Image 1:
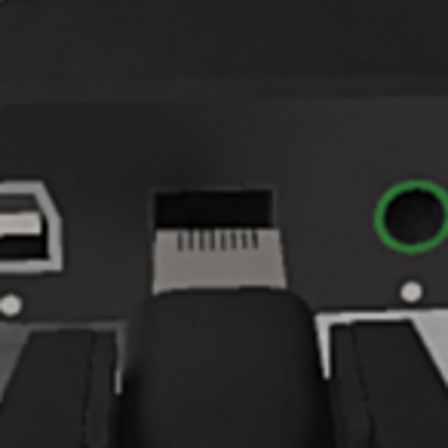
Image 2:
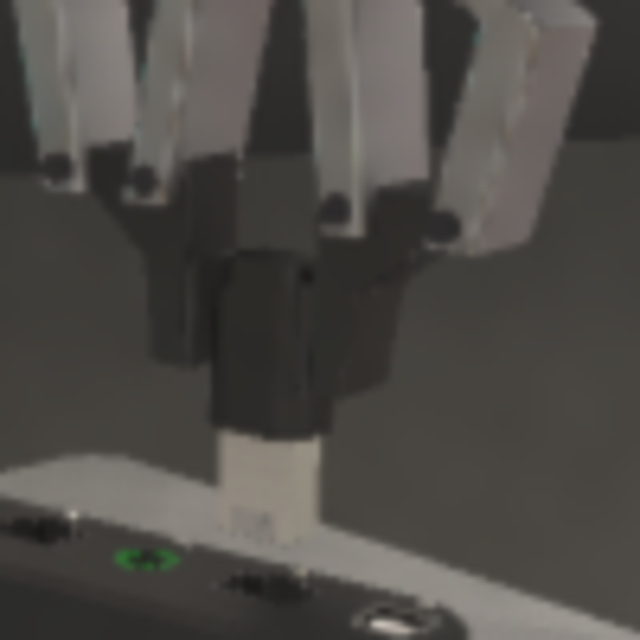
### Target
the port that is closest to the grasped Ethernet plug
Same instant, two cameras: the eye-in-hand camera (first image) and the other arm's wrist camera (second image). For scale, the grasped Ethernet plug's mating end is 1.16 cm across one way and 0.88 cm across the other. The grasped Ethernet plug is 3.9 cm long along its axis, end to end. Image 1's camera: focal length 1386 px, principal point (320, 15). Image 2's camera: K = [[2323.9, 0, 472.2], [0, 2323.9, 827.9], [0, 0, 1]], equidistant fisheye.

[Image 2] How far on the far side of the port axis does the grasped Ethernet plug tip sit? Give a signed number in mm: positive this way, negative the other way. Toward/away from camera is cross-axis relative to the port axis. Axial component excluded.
0
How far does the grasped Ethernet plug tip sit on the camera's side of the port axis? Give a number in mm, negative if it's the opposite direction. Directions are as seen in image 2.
0
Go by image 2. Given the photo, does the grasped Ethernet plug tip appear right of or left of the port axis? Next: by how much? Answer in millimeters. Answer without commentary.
0 mm
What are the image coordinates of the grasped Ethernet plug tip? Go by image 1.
(217, 260)
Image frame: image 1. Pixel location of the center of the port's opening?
(213, 222)
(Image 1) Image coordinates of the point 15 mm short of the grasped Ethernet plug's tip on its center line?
(221, 346)
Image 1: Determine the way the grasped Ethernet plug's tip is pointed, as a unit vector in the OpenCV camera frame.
[-0.09, -0.33, 0.94]
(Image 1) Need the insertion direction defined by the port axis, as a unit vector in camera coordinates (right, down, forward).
[-0.10, -0.32, 0.94]
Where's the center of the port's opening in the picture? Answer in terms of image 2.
(266, 589)
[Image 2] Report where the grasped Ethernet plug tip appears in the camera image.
(266, 532)
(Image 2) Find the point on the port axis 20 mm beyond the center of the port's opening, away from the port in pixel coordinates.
(271, 450)
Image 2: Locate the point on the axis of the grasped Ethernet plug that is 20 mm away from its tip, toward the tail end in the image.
(272, 392)
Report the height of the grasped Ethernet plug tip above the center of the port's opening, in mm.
8 mm
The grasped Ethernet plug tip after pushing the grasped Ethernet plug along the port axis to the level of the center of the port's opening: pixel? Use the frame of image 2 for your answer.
(264, 589)
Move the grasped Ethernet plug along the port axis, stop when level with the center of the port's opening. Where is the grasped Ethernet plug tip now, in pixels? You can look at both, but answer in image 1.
(215, 220)
